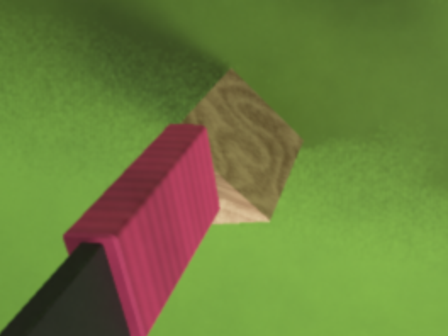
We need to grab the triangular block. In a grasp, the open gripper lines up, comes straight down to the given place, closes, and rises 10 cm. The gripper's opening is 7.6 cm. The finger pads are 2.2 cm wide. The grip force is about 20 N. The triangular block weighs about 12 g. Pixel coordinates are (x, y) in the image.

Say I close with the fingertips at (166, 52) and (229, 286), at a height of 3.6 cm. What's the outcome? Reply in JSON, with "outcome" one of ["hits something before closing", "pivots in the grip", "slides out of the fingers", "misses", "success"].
{"outcome": "success"}
